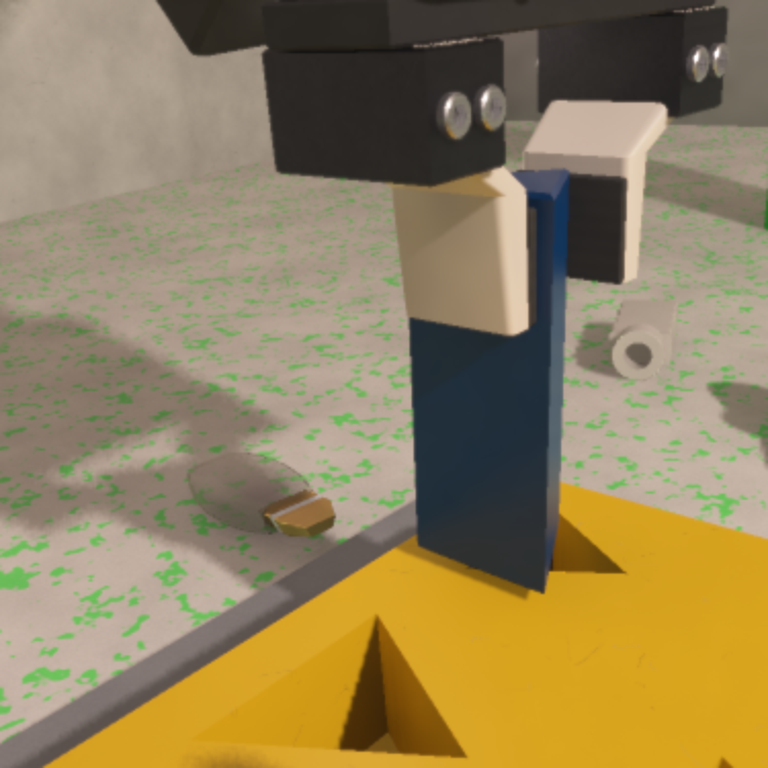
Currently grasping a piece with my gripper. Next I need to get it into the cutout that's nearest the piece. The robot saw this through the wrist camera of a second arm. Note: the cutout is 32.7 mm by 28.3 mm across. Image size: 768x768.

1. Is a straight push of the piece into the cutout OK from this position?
No. Twist the piece 32 degrees counterclockwise, as seen from its back end. Move the piece 8.6 mm right and 6.6 mm away from the camera. Then slide it straight in.
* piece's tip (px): (506, 555)
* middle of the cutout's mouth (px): (548, 548)
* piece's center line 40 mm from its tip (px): (507, 365)
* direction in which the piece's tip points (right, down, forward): [0.03, 0.89, 0.45]
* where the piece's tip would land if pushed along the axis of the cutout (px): (506, 564)
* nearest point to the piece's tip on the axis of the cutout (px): (548, 539)
